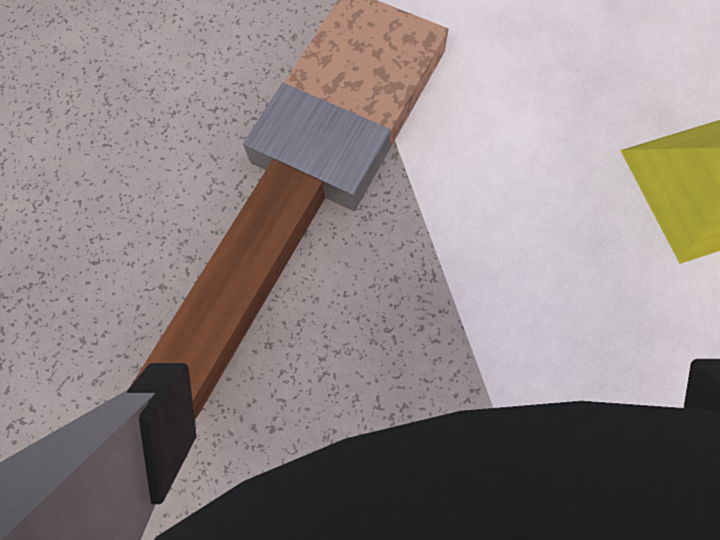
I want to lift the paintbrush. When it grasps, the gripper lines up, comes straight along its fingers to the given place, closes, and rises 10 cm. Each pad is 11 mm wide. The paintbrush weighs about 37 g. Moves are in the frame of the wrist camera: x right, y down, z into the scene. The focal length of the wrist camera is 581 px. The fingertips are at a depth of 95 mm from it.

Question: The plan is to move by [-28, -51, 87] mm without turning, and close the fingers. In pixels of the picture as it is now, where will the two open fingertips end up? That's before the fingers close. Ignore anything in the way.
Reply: [184, 177] and [438, 173]

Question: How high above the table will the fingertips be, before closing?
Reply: 13 mm

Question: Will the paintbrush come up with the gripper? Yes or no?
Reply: No
